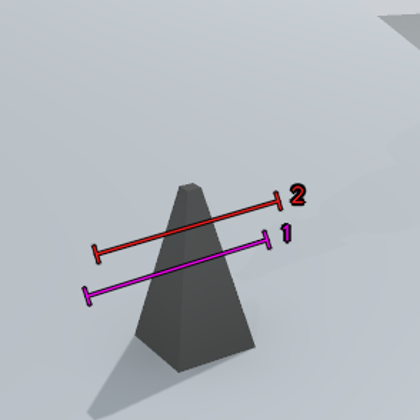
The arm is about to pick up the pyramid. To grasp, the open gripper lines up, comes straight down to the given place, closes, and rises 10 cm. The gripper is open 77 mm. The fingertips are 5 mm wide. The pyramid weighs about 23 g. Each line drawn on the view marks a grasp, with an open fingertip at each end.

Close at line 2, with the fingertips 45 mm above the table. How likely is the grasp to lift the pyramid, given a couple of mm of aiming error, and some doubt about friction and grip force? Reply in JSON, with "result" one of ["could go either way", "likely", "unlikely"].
{"result": "likely"}
